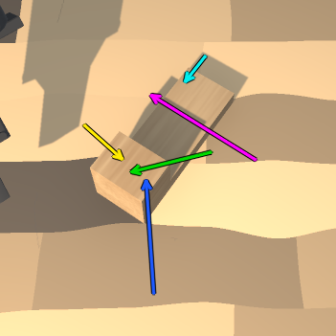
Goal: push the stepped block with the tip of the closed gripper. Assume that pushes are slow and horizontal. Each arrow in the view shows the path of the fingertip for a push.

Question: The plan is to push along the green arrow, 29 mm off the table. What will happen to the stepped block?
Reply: It slides, and turns clockwise by about 20° (seen from above).
